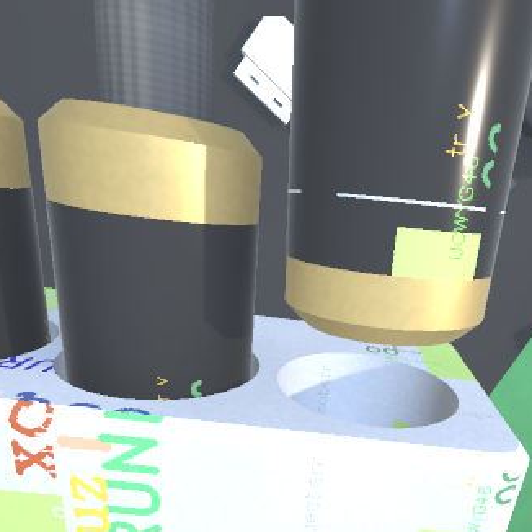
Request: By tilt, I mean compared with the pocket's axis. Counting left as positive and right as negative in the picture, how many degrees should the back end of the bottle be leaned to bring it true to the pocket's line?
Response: -3°

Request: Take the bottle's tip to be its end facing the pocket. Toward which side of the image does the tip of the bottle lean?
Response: Right

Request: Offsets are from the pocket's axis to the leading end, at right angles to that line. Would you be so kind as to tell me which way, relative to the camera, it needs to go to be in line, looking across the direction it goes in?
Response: Away from the camera

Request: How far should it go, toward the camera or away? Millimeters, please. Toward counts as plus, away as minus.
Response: -5.8 mm
